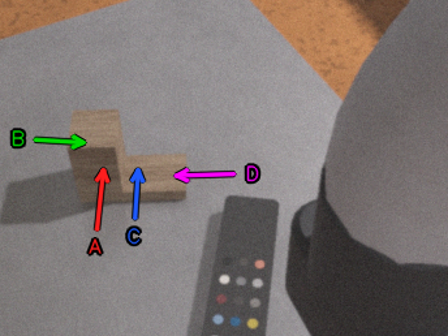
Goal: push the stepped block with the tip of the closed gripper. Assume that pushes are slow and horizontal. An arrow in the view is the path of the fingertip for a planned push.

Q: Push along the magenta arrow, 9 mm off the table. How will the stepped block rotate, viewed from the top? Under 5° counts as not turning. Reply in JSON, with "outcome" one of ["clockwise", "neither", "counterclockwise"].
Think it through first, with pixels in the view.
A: The push goes from (233, 174) to (176, 175).
In the view, it goes mostly left.
The center of mass is at (110, 160). Projected to the push's height, it's at (113, 175).
The push's line passes through the center of mass.
Pushing left, through the center of mass, slides it with almost no turn.
Answer: {"outcome": "neither"}
